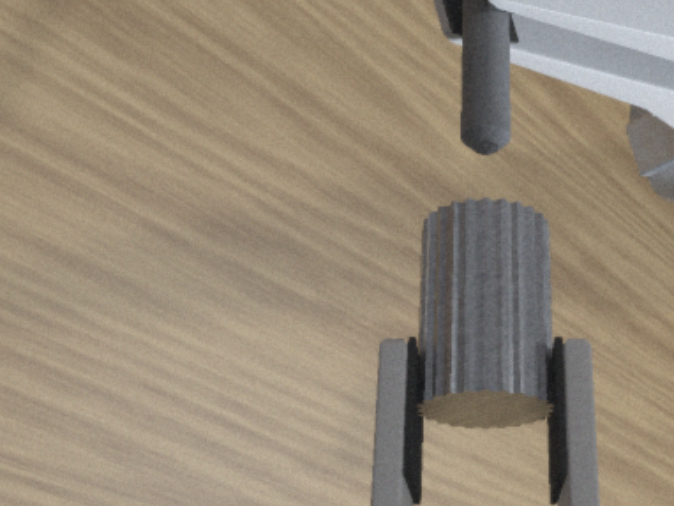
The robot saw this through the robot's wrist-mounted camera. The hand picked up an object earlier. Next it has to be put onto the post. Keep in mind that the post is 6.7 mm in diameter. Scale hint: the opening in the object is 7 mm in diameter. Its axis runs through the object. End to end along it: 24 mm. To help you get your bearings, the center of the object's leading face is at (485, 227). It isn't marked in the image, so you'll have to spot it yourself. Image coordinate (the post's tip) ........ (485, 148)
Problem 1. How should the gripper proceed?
It's lined up and straight, so push it straight on.

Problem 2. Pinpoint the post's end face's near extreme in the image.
(485, 141)

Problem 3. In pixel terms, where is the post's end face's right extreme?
(498, 148)

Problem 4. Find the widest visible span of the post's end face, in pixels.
26 px

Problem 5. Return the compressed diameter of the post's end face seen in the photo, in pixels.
14 px

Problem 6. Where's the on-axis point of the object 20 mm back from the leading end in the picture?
(485, 378)

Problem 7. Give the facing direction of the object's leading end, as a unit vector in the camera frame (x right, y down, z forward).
[0.00, -0.89, 0.45]

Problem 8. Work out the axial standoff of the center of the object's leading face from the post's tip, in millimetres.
11.9 mm

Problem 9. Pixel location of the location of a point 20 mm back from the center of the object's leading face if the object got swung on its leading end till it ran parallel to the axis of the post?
(485, 378)

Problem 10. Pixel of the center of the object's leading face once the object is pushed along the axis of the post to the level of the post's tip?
(485, 148)

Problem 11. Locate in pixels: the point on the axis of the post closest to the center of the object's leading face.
(485, 227)

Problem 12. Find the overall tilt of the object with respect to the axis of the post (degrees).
0°
